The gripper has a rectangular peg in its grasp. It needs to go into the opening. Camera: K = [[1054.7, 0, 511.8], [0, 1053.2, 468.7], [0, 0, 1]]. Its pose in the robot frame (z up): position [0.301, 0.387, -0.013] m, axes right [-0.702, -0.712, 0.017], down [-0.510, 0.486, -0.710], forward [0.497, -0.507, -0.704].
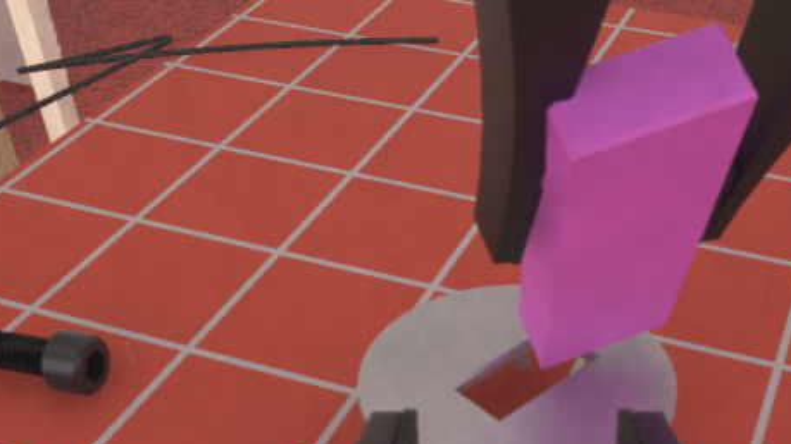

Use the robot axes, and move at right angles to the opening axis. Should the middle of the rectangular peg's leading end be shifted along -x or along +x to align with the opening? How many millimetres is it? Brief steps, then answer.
Move right ≈ -17.5 mm, along [-0.75, -0.66, 0.00]
Move to the far side ≈ -15.5 mm, along [0.66, -0.75, 0.00]
x: -17.5 × -0.75 + -15.5 × 0.66 = 2.9 mm
Answer: 2.9 mm +x
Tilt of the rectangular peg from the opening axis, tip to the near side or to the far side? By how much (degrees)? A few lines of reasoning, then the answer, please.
If it were straight, the rectangular peg would be seen about 53° from end-on
It's seen about 24° from end-on
Its back end leans 53 - 24 = 29° to the near side, so its tip points to the far side
Answer: 29 deg to the far side
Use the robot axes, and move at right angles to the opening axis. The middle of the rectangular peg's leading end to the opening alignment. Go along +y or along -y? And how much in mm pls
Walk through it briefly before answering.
Move right ≈ -17.5 mm, along [-0.75, -0.66, 0.00]
Move to the far side ≈ -15.5 mm, along [0.66, -0.75, 0.00]
y: -17.5 × -0.66 + -15.5 × -0.75 = 23.2 mm
Answer: 23.2 mm +y
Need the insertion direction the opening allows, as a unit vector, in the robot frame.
[0.00, 0.00, -1.00]
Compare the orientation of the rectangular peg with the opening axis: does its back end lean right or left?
Right
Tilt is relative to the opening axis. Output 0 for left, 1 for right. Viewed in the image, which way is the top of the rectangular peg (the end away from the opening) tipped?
1
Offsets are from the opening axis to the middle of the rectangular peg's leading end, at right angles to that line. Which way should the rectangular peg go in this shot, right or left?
It should go left.
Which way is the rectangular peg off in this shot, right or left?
It's off to the right.
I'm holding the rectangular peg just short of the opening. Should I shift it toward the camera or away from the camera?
I should shift it toward the camera.
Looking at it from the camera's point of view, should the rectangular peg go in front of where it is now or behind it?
front
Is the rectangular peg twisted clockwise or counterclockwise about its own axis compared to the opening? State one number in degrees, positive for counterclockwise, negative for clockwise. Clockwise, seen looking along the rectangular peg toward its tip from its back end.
-22
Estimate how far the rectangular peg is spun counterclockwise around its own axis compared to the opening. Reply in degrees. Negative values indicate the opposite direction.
-22
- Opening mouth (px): (526, 371)
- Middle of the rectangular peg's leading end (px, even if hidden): (591, 321)
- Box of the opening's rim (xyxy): [453, 328, 595, 418]
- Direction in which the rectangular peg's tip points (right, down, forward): [-0.02, 0.27, 0.96]
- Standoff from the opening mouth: 6.8 mm
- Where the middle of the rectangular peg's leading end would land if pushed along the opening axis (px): (590, 340)
